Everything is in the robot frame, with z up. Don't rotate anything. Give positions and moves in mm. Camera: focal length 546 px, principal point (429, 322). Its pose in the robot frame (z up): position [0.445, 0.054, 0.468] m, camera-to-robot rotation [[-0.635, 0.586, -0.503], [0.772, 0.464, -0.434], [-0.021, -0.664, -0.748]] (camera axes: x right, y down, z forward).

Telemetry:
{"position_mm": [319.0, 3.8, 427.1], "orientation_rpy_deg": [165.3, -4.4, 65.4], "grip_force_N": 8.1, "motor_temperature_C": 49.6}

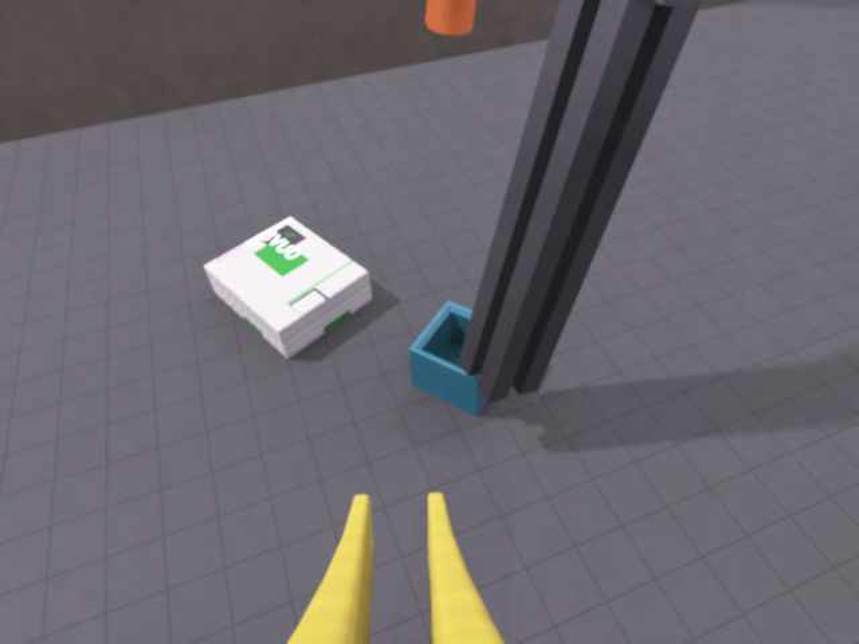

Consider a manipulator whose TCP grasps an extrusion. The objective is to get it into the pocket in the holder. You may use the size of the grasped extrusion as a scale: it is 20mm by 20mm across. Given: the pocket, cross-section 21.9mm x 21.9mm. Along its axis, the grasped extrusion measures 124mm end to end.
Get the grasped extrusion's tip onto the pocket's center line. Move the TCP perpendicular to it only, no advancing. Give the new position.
[310.8, -17.3, 427.1]
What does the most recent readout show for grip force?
8.1 N
